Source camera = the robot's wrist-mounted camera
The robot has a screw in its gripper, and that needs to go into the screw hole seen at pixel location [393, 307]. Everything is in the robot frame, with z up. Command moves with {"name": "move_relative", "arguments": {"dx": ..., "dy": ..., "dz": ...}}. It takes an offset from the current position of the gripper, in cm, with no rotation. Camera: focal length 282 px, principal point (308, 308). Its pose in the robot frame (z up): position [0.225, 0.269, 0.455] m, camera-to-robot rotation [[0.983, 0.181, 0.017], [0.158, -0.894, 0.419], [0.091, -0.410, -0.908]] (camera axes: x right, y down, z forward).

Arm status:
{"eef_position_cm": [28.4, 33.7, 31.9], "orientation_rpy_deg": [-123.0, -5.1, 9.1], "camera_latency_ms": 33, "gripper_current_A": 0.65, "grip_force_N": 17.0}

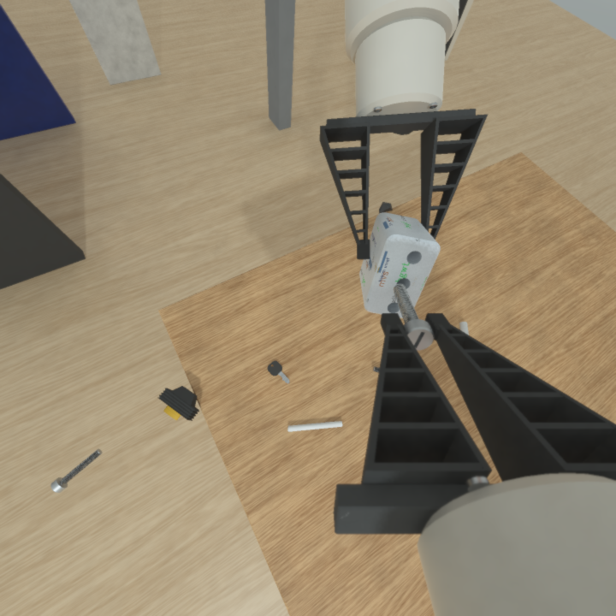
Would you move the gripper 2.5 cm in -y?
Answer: {"name": "move_relative", "arguments": {"dx": 0.0, "dy": -2.5, "dz": 0.0}}
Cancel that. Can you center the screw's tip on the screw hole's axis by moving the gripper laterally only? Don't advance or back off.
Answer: {"name": "move_relative", "arguments": {"dx": 0.3, "dy": -0.9, "dz": -1.4}}
